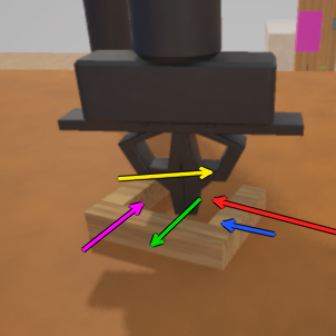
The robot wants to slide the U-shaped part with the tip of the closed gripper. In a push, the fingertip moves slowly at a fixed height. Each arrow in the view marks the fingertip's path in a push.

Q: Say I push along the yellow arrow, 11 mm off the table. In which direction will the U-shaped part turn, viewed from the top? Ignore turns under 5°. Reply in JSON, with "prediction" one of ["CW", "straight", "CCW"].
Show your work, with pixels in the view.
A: The push goes from [119, 178] to [210, 172].
In the view, it goes mostly right.
The center of mass is at [174, 217]. Projected to the push's height, it's at [173, 212].
The push's line passes above the center of mass.
Pushing right, above the center of mass, turns it clockwise.
Answer: {"prediction": "CW"}
